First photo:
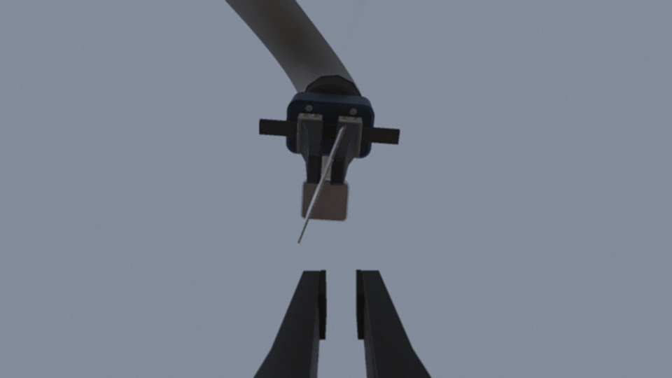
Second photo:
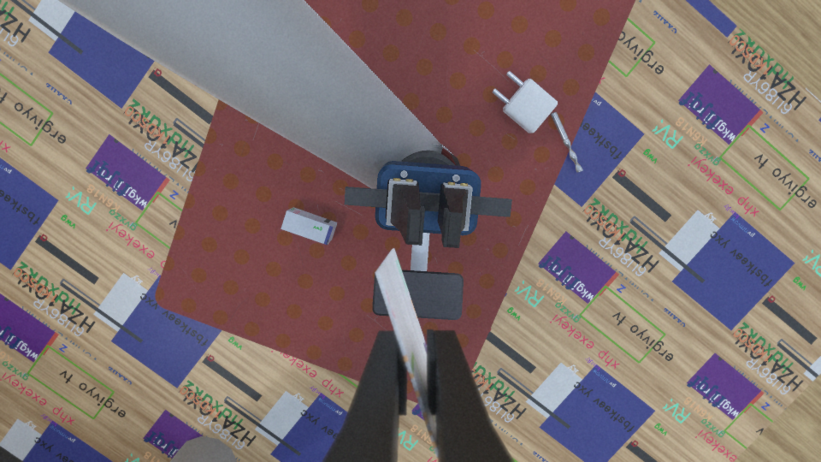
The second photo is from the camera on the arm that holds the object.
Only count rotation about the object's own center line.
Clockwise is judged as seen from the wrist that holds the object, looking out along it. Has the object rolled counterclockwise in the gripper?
yes
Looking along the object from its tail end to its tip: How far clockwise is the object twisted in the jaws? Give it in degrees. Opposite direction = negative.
-18
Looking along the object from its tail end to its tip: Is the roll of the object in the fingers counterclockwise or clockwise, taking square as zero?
counterclockwise
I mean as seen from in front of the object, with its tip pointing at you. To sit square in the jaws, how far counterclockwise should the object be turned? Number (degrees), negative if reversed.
+18
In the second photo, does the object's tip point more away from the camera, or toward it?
away
